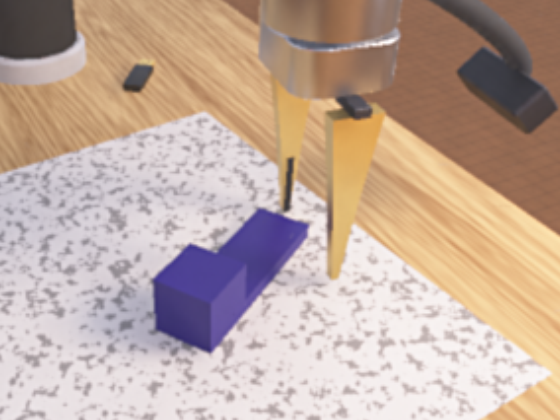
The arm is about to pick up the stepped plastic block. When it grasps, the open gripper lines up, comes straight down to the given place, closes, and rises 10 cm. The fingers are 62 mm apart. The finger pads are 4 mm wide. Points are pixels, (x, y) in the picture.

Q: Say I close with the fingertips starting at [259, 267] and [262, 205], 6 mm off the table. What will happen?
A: A finger hits the stepped plastic block on the way in.
